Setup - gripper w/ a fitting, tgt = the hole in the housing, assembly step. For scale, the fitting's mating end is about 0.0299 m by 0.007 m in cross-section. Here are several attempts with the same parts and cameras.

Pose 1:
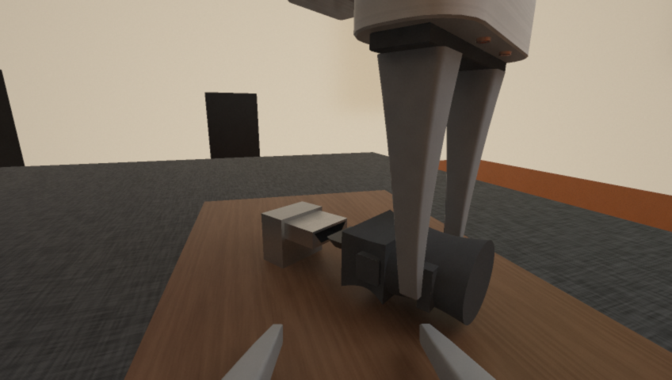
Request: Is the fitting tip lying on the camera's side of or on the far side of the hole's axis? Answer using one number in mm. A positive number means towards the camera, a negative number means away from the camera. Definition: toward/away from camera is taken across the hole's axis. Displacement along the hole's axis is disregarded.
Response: 0
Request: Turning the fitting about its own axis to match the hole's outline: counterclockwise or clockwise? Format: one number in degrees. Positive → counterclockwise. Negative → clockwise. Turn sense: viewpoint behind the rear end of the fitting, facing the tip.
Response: 0
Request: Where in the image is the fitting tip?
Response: x=338, y=235
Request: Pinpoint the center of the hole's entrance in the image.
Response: x=330, y=232
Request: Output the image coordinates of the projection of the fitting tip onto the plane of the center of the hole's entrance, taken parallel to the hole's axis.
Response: x=330, y=232

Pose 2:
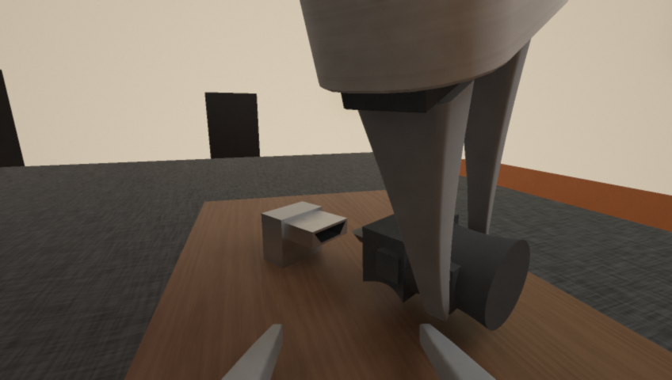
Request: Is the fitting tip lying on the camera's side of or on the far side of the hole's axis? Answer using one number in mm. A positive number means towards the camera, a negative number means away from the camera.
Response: -6
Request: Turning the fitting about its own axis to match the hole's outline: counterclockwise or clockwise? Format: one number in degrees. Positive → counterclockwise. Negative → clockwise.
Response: -3
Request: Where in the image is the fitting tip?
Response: x=364, y=229
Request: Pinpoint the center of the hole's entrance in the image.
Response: x=330, y=232
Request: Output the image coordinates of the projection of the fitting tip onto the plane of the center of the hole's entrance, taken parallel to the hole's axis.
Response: x=339, y=222

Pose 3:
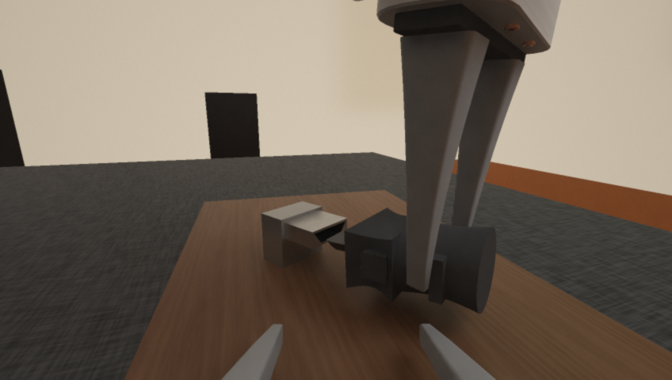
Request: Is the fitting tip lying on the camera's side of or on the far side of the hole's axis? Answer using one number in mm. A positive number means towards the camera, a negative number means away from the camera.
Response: 4
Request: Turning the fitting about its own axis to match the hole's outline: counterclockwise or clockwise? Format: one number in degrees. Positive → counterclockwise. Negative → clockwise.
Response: 0
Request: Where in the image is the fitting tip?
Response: x=337, y=237
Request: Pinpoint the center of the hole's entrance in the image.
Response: x=330, y=232
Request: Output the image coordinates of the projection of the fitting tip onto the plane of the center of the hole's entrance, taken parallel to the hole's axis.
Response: x=326, y=234

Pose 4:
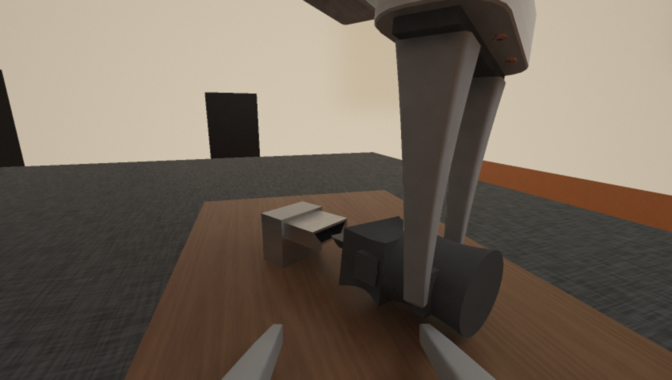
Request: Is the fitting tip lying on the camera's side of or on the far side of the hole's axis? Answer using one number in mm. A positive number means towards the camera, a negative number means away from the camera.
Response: 1
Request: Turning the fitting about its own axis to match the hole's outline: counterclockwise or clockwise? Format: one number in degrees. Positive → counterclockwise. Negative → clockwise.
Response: 6
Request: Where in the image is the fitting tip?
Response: x=343, y=236
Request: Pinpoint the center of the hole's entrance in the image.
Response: x=330, y=232
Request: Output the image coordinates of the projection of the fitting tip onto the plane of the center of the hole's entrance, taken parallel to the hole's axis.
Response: x=330, y=232

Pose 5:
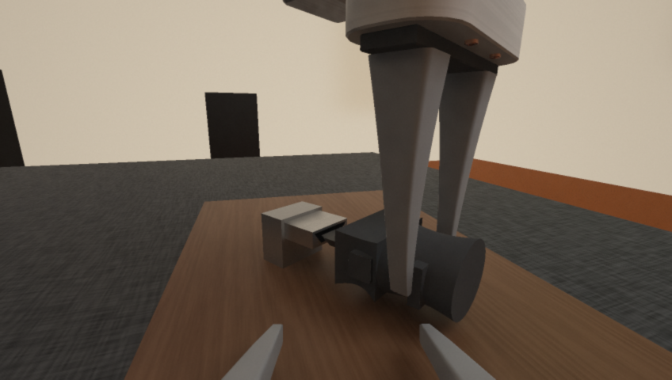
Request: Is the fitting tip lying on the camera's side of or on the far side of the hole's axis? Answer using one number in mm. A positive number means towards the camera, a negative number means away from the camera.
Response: 0
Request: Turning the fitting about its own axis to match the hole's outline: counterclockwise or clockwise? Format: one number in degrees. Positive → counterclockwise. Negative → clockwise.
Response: 0
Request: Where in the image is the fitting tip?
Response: x=333, y=234
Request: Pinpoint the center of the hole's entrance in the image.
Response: x=330, y=232
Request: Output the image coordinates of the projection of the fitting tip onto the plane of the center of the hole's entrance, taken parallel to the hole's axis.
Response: x=330, y=233

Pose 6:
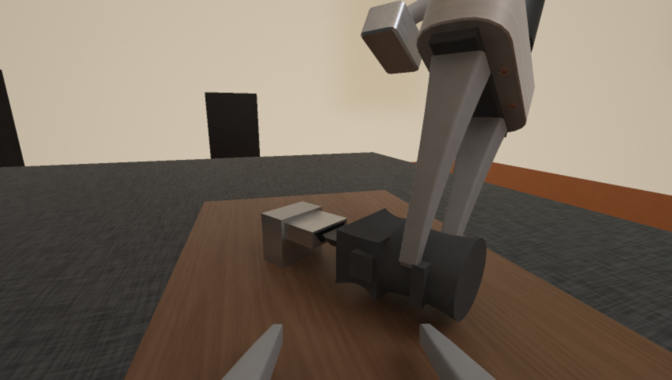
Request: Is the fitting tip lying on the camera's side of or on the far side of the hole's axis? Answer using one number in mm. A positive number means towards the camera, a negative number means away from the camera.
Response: 0
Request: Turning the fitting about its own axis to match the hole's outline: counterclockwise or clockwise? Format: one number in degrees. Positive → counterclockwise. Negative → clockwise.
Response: 0
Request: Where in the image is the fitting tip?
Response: x=334, y=233
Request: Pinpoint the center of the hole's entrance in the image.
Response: x=330, y=232
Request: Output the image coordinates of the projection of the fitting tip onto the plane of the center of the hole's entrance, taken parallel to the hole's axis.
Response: x=330, y=232

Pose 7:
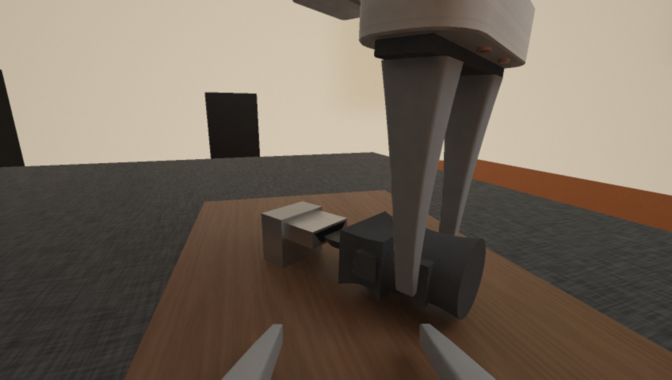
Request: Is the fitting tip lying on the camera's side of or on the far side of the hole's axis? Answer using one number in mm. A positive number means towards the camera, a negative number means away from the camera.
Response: -2
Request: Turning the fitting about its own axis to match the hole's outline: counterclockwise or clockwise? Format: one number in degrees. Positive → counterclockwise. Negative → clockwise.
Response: 2
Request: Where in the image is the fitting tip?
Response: x=335, y=235
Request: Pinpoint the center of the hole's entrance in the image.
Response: x=330, y=232
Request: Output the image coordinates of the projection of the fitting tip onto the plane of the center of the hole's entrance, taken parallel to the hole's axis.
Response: x=332, y=234

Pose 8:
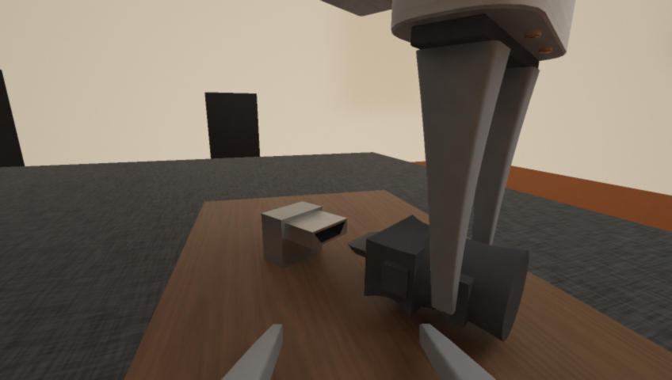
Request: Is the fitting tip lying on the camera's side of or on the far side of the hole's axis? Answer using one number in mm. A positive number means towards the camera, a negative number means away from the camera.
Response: 0
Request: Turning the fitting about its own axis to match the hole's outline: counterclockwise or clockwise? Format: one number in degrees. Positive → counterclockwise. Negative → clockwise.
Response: 0
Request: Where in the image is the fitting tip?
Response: x=358, y=241
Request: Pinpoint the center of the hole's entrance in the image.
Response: x=330, y=232
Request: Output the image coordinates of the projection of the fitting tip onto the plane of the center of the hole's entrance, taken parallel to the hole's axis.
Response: x=331, y=232
